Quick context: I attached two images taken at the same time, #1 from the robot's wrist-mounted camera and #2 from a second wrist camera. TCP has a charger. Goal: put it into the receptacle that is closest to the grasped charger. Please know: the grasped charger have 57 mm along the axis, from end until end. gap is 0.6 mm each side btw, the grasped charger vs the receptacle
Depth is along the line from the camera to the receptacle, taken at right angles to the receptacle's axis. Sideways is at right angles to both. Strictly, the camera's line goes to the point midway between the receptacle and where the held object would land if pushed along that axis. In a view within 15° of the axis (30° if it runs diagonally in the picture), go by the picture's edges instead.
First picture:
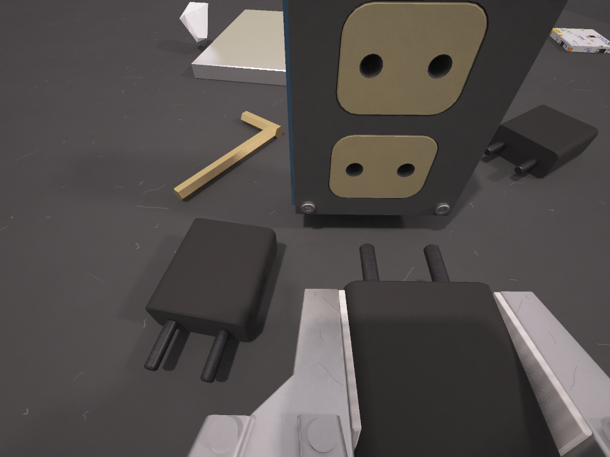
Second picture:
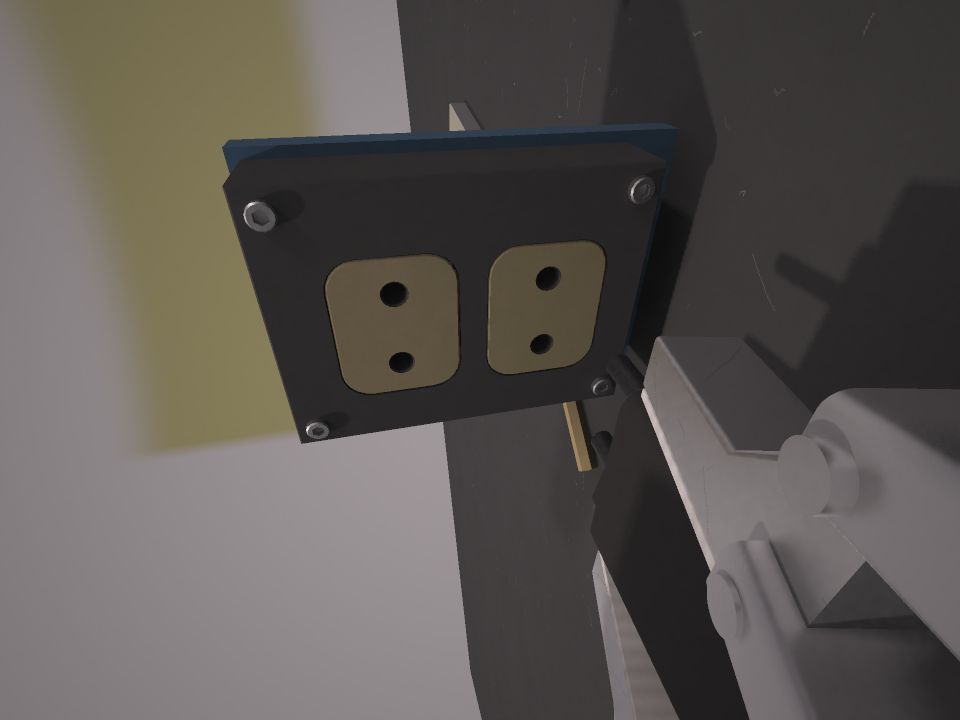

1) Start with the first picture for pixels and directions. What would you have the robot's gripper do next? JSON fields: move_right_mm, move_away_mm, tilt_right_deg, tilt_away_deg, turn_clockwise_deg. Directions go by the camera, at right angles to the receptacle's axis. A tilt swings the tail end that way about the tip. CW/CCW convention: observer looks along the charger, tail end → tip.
{"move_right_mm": -0.4, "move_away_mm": -0.3, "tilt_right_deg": 0, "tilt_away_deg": 0, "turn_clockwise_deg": 0}
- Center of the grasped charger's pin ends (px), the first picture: (398, 247)
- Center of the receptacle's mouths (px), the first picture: (380, 170)
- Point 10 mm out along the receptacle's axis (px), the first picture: (384, 188)
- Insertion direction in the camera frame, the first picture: [0.01, -0.77, 0.64]
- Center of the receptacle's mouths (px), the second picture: (545, 313)
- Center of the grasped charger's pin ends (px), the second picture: (607, 402)
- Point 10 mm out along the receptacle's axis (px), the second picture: (559, 334)
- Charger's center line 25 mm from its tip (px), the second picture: (679, 508)
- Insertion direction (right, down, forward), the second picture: [-0.23, -0.58, 0.78]
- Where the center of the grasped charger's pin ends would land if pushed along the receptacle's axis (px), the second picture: (545, 311)
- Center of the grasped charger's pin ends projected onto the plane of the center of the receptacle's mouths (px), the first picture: (381, 170)
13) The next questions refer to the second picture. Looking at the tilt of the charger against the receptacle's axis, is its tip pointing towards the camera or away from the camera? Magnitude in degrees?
0.0 degrees
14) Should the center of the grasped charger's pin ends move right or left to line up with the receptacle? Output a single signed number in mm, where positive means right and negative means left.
0
